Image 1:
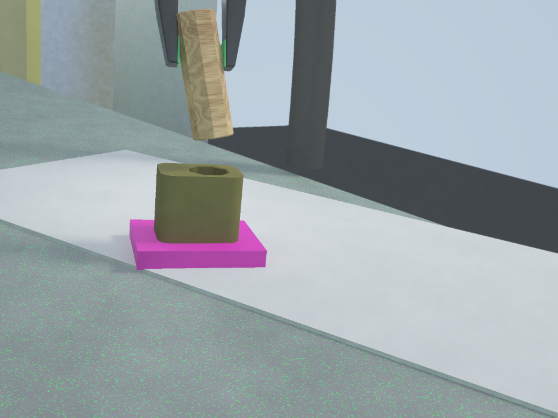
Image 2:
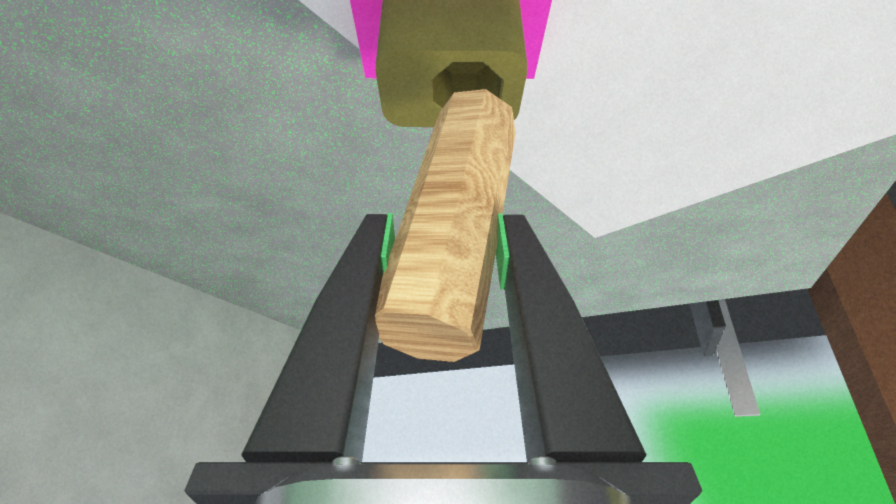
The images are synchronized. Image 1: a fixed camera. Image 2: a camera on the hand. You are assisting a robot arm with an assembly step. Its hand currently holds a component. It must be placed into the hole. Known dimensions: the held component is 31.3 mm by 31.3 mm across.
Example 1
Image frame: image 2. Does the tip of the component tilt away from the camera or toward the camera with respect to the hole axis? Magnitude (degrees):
Away, 10 degrees
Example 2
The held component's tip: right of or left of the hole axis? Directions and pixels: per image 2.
Right
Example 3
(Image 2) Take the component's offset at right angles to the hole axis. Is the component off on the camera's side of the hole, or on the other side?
the camera's side
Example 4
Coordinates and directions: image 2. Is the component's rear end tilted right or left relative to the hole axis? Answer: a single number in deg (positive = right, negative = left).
-11
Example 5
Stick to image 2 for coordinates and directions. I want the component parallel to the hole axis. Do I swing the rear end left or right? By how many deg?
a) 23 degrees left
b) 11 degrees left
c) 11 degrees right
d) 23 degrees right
c
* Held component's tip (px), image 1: (213, 137)
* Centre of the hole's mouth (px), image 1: (208, 170)
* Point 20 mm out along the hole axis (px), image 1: (210, 146)
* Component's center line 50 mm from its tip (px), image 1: (204, 76)
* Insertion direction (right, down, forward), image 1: [-0.10, 0.96, 0.27]
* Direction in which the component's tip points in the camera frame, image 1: [0.14, 0.97, 0.18]
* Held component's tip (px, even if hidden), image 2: (477, 122)
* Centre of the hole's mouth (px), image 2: (466, 91)
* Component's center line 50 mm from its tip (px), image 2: (455, 208)
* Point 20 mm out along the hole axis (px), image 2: (467, 124)
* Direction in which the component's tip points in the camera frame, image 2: [0.20, -0.79, 0.58]
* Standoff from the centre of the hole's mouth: 26.3 mm
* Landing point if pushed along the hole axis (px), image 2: (475, 78)
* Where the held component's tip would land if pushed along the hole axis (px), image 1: (211, 168)
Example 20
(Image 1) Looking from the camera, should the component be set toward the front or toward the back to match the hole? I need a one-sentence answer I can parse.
It should be set toward the front.
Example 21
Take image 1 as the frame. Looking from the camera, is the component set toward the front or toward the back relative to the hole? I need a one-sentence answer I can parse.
It is set toward the back.
